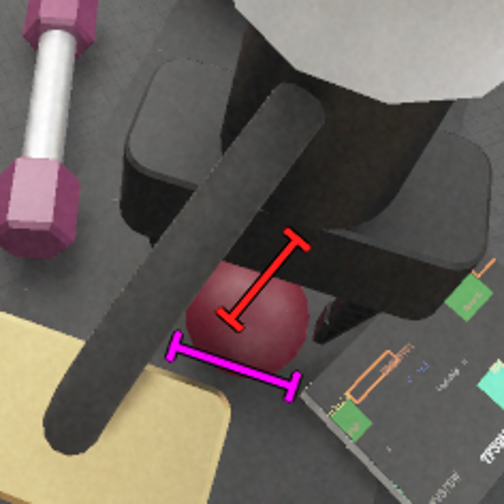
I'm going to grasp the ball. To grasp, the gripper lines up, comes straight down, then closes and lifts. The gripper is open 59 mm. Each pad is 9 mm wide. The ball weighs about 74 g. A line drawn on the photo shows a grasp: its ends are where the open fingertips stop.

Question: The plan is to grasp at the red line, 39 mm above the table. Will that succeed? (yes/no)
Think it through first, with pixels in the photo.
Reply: Open fingertips: (229, 319) and (297, 239)
Way in: a finger hits the ball at (239, 308).
Answer: no
